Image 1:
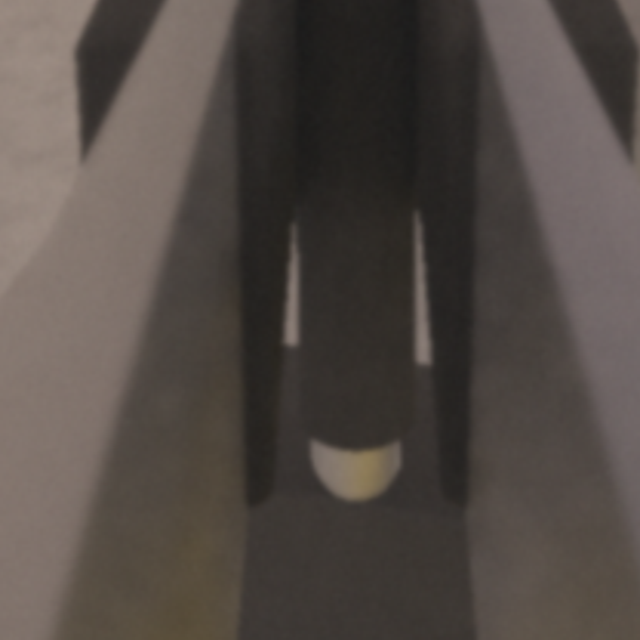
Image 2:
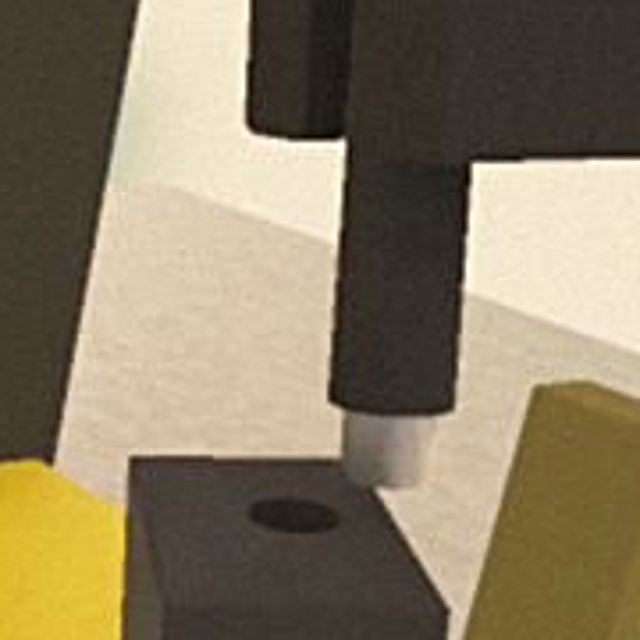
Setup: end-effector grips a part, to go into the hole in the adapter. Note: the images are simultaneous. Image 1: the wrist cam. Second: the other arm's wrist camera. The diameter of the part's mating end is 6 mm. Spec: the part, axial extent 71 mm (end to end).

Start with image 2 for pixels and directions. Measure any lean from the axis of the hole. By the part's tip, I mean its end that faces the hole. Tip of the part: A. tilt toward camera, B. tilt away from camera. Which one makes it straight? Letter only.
B

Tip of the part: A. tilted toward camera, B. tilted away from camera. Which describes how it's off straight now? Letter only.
A

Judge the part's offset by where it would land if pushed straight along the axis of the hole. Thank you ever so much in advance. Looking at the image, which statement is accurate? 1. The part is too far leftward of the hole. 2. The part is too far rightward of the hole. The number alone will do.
2

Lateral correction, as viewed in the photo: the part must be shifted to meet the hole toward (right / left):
Left

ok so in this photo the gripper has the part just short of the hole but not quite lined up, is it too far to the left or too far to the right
too far to the right

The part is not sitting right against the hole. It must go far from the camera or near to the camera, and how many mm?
Near to the camera, by 3.1 mm.

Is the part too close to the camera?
No.

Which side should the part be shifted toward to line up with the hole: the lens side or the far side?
the lens side
